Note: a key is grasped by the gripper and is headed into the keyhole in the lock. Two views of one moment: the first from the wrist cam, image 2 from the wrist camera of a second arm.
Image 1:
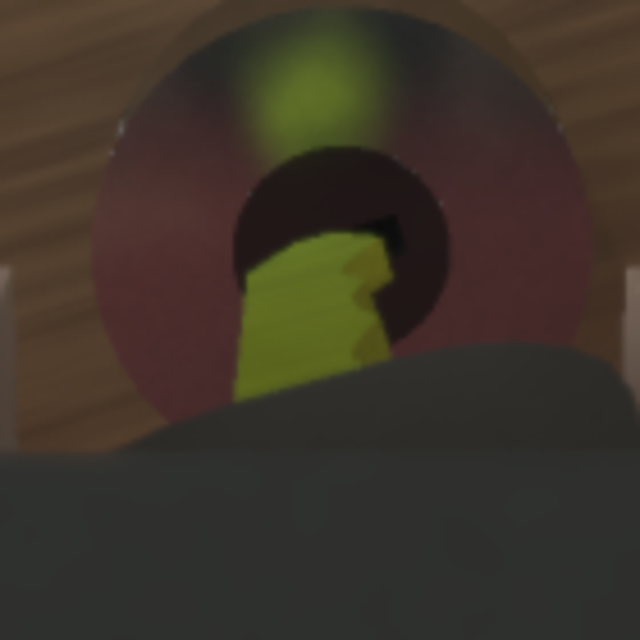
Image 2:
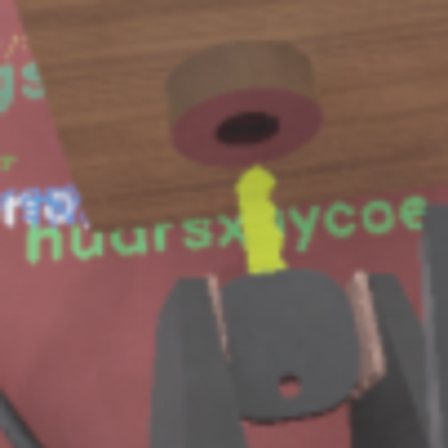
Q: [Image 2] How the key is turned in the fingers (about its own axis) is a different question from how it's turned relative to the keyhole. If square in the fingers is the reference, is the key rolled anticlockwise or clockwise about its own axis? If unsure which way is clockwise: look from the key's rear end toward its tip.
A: anticlockwise

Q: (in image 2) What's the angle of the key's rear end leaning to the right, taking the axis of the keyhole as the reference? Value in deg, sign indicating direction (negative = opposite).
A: 0

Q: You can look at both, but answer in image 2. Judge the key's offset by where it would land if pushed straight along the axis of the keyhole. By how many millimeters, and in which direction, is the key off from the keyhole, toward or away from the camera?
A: 3.9 mm toward the camera
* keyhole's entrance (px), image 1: (341, 251)
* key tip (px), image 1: (320, 257)
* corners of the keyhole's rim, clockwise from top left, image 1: (274, 250), (395, 213), (408, 253), (287, 289)
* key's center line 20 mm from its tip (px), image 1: (319, 400)
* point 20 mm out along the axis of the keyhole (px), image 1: (344, 375)
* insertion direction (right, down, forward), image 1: [0.00, -0.13, 0.99]
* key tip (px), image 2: (254, 171)
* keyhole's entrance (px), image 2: (247, 129)
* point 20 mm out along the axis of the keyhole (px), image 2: (261, 217)
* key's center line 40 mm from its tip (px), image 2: (285, 366)
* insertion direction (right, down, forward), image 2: [-0.17, -0.87, 0.45]
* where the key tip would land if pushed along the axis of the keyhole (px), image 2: (246, 119)
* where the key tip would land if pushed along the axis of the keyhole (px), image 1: (321, 194)

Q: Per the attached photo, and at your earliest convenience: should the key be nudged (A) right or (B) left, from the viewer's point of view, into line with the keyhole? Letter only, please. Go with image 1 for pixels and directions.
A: A

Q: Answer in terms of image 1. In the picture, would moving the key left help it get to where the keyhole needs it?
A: No
